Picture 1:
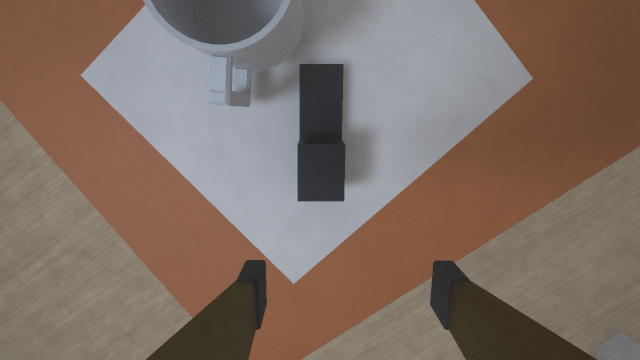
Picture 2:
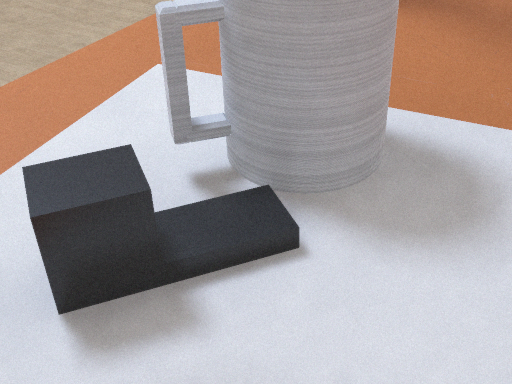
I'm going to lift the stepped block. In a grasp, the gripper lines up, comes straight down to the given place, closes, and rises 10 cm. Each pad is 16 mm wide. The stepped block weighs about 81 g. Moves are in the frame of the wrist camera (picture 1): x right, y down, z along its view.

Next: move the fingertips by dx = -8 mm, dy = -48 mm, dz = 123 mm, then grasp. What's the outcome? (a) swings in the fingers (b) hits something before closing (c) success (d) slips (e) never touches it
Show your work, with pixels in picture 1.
Open fingertips: (281, 168) and (365, 169)
Their height above the table: 37 mm
Way in: clear.
The fingers overlap it by 10 mm from their tips.
Width at the pads: 33 mm
Once gripped, the pads press on it head-on.
Weight: about 81 g
Center of mass: (320, 151), 11 mm horizontally from the middle of where it's gripped
The pads can hold that.
Answer: c
